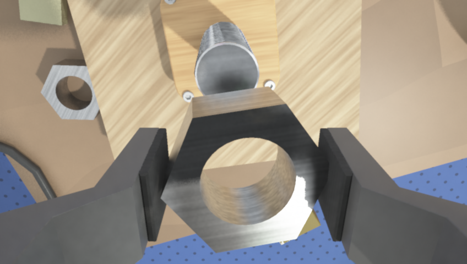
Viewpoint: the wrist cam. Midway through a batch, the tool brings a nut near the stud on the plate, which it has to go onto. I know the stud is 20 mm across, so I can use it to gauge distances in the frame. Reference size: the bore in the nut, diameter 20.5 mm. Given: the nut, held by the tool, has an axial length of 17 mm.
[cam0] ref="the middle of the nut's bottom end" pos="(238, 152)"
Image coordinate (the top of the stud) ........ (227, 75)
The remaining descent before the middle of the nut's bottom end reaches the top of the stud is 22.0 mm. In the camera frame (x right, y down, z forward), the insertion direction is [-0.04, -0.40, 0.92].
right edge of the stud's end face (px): (257, 71)
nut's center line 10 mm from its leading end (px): (243, 169)
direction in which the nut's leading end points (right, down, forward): [-0.11, -0.33, 0.94]
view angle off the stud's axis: 14°
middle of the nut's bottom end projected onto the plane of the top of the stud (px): (234, 120)
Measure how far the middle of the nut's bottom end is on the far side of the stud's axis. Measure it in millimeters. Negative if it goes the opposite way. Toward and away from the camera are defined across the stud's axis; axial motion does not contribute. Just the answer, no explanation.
14.6
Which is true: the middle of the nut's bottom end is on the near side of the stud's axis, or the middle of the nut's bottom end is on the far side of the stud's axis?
far side
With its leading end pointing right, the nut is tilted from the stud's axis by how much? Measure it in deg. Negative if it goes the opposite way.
-5
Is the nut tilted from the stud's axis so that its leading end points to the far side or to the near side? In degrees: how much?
far side, 3°
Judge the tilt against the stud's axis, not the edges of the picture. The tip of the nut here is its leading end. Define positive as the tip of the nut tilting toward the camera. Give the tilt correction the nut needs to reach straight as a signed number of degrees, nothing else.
3
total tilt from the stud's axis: 6°
